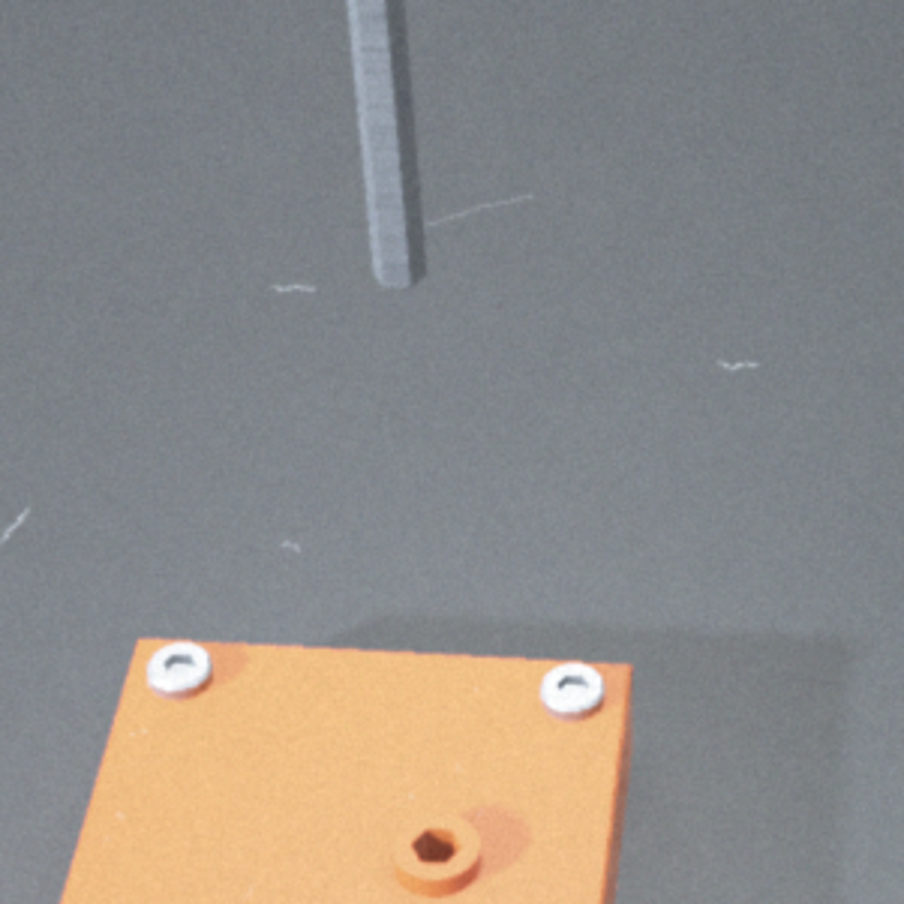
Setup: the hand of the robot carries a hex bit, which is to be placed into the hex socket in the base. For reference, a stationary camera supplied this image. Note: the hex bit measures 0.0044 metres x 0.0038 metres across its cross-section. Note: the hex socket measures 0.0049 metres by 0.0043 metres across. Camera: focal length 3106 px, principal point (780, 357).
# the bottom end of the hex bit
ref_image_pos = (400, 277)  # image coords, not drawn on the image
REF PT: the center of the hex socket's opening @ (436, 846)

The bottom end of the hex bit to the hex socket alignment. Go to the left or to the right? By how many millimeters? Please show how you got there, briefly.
Bottom at (400, 277), hex socket at (436, 846)
Gap along the axis ≈ 68.8 mm
Pushed straight in, it lands at (437, 846)
Its miss has a component of 1.2 px to the right
Scale that way ≈ 10.58 px/mm
Offset = 1.2 / 10.58 = 0.1 mm
So: 0.1 mm left
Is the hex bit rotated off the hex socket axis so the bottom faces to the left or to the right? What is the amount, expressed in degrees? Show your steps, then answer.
Bottom at (400, 277)
20 mm back along its center line: (381, 68)
If it were straight, that would be at (387, 72)
The difference has a component of 5.7 px to the left
At about 13.06 px/mm, that's 5.7 / 13.06 = 0.4 mm
Its tail end leans asin(0.4 / 20) = 1° that way, so its bottom points to the right
So: 1 degree right
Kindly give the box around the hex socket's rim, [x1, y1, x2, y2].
[411, 828, 460, 863]
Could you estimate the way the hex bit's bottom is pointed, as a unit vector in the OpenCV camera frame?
[0.00, 0.79, 0.61]
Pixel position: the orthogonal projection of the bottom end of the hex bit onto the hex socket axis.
(399, 276)
